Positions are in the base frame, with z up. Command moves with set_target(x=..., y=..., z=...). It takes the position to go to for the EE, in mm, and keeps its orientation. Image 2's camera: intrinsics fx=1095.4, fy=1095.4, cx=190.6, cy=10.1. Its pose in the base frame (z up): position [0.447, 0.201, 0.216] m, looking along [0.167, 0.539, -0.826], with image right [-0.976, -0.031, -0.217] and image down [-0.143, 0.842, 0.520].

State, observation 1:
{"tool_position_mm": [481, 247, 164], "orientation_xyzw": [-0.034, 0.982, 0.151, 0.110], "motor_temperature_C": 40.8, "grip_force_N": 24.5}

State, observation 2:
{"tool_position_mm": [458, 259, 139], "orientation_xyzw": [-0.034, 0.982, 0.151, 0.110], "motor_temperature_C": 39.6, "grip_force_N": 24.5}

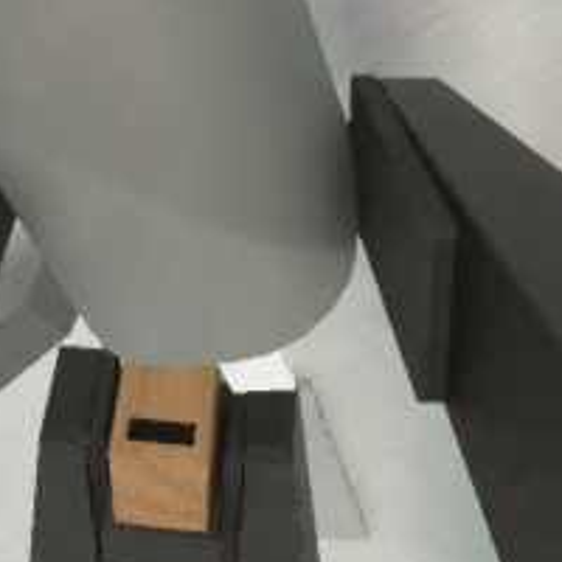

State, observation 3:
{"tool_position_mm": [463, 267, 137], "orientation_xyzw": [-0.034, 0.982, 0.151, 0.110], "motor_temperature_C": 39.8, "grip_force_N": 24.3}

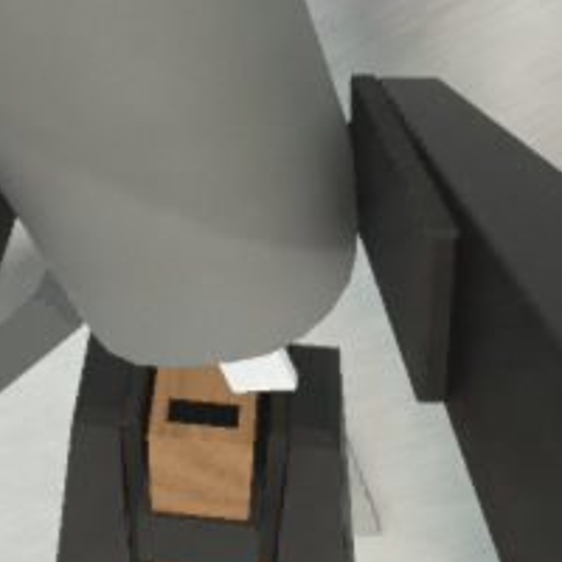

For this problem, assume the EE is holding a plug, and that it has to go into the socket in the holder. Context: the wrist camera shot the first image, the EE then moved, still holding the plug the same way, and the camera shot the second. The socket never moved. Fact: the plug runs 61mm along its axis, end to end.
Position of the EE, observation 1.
[481, 247, 164]

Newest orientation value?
[-0.034, 0.982, 0.151, 0.110]

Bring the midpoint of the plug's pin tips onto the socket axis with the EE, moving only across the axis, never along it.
set_target(x=469, y=267, z=137)
